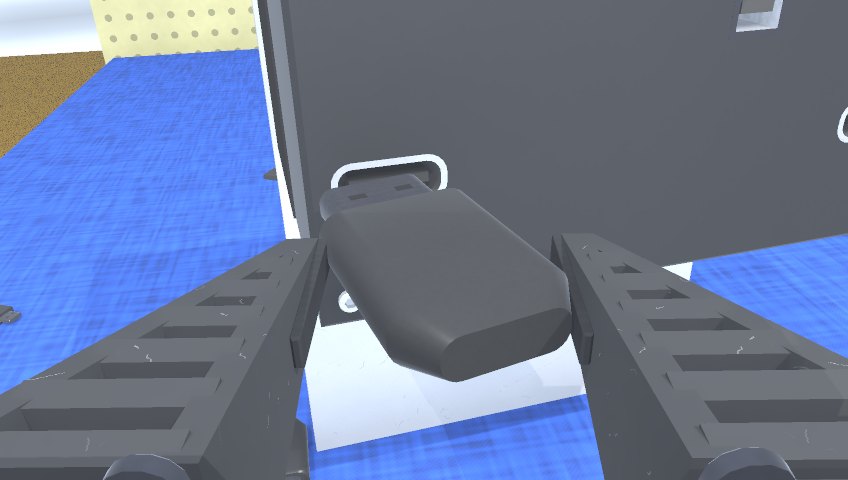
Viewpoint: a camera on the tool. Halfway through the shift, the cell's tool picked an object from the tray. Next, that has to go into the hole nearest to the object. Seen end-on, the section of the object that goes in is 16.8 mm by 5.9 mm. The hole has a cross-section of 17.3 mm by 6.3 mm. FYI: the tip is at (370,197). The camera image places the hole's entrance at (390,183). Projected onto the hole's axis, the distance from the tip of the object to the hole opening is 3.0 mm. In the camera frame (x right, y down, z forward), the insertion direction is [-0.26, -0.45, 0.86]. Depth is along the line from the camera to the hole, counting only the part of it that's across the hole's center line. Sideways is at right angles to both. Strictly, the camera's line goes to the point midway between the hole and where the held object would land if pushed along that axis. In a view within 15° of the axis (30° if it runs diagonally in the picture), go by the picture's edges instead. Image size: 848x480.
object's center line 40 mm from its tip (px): (494,328)
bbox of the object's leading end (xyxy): [319, 173, 418, 221]
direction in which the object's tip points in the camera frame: [-0.41, -0.42, 0.81]
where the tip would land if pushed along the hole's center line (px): (366,190)
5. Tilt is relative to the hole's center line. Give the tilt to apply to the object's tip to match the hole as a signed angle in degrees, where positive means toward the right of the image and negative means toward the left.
+8°
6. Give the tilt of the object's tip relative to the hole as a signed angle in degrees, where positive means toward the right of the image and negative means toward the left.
-8°
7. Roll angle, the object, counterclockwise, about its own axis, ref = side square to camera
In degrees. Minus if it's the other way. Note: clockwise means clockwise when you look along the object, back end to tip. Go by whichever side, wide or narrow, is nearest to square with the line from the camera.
-35
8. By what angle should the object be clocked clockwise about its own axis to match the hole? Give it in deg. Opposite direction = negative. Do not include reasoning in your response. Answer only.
0
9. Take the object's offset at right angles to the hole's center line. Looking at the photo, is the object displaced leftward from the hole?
Yes
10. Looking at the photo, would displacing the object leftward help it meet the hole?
No
